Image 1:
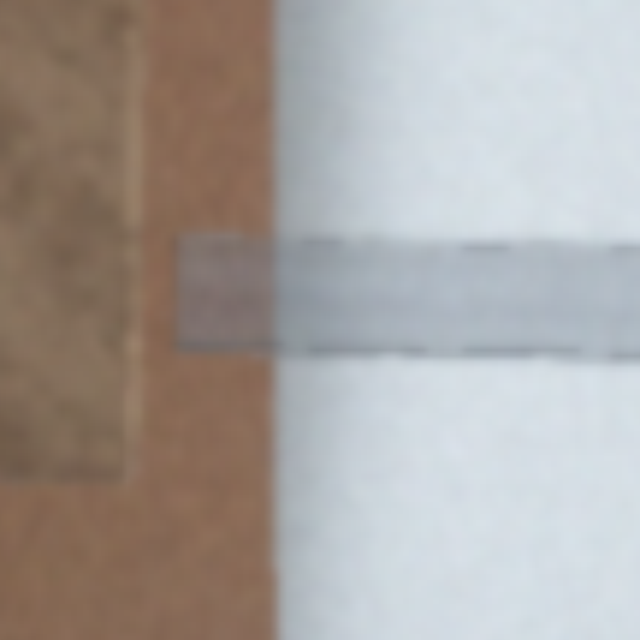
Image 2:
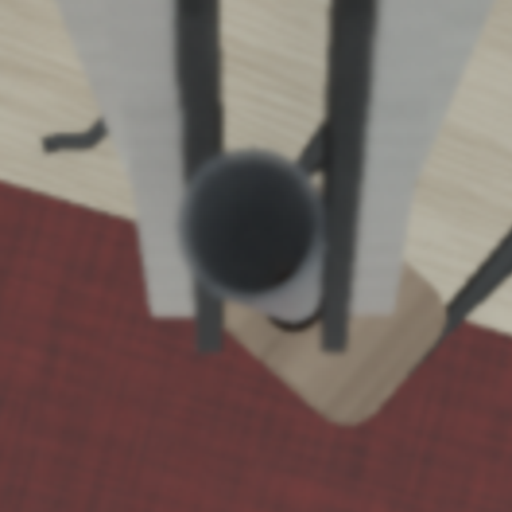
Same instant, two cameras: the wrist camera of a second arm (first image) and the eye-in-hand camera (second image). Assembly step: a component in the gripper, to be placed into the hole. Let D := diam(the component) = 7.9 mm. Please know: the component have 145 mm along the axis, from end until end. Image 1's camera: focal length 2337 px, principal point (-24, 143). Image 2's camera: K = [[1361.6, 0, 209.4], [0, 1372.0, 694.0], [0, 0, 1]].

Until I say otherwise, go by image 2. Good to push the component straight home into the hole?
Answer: Yes. It's lined up and straight, so push it straight in.
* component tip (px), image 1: (175, 293)
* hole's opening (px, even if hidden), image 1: (137, 285)
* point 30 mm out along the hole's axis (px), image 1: (591, 291)
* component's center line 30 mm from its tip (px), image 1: (630, 301)
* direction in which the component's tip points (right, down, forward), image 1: [-1.00, -0.02, 0.05]
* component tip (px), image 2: (293, 295)
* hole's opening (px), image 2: (294, 299)
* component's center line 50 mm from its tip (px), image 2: (287, 284)
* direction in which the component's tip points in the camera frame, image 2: [0.08, -0.26, 0.96]
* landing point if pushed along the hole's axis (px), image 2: (293, 295)
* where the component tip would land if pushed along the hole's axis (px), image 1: (137, 292)
